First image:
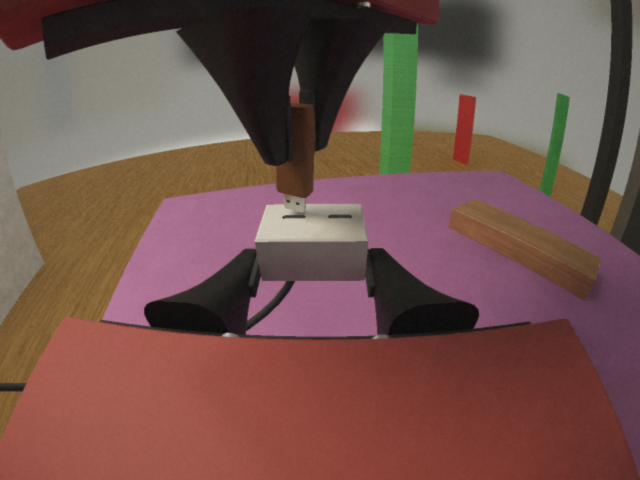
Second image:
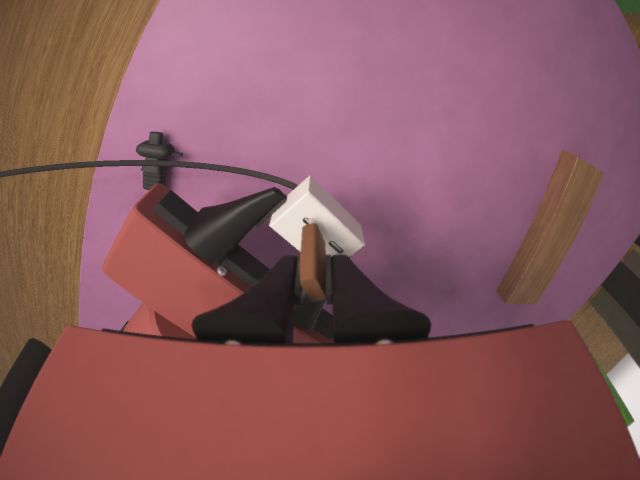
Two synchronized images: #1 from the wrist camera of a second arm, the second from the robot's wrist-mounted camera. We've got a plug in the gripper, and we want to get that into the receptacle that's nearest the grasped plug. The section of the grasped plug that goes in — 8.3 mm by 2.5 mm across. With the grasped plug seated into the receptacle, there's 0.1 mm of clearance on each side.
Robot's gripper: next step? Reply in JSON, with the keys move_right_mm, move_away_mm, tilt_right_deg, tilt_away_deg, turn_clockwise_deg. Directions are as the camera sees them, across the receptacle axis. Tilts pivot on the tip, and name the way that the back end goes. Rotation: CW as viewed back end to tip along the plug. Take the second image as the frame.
{"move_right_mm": -1.4, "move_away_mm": 1.1, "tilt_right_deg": -1, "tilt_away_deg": -3, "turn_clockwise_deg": -23}
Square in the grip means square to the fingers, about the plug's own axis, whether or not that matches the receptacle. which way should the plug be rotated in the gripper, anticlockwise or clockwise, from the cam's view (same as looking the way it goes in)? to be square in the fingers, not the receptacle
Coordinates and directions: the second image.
clockwise
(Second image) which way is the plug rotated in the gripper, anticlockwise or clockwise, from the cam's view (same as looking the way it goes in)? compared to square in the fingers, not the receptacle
anticlockwise
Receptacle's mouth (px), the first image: (293, 217)
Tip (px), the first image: (294, 209)
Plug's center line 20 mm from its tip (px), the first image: (294, 155)
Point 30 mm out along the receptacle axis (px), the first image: (288, 133)
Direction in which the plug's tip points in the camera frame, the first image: [-0.04, 0.79, 0.61]
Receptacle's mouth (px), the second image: (310, 224)
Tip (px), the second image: (314, 225)
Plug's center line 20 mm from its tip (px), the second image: (313, 256)
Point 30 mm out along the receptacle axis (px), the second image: (307, 270)
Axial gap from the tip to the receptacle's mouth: 2.2 mm
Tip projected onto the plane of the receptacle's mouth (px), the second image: (314, 222)
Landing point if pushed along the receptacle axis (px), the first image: (295, 214)
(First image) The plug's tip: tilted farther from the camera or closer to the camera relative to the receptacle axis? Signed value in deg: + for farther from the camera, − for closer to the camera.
2
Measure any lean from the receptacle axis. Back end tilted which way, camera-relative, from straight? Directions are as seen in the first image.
Toward the camera.
